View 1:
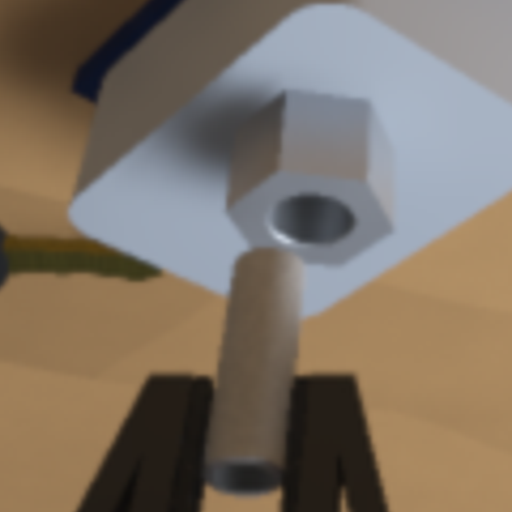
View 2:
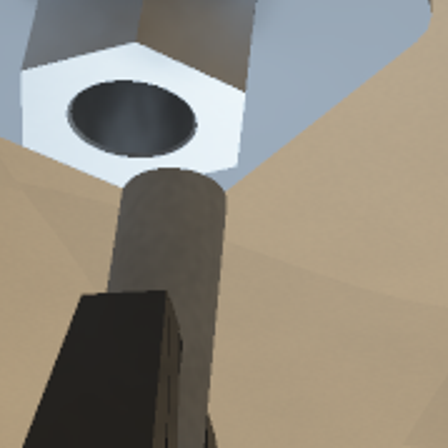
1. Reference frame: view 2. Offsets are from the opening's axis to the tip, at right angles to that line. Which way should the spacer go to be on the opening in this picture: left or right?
left
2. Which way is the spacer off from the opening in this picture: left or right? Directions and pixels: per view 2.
right
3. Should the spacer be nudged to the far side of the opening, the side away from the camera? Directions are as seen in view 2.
Yes
